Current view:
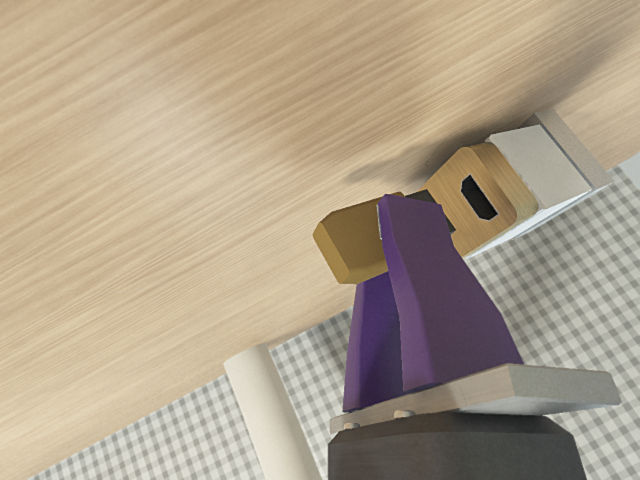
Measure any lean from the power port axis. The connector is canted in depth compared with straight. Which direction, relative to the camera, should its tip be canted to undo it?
Away from the camera

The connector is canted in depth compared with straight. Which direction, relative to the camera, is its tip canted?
Toward the camera

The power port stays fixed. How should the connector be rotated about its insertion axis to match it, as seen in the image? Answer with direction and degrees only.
clockwise 3 degrees

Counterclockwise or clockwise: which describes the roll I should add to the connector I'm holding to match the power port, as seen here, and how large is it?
Clockwise, 3°.

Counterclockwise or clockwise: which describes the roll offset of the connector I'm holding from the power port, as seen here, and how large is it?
Counterclockwise, 3°.

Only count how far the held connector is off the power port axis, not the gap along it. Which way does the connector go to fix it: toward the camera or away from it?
Toward the camera, 1 mm.

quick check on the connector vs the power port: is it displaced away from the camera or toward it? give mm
away from the camera, 1 mm

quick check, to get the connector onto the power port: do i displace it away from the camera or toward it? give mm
toward the camera, 1 mm
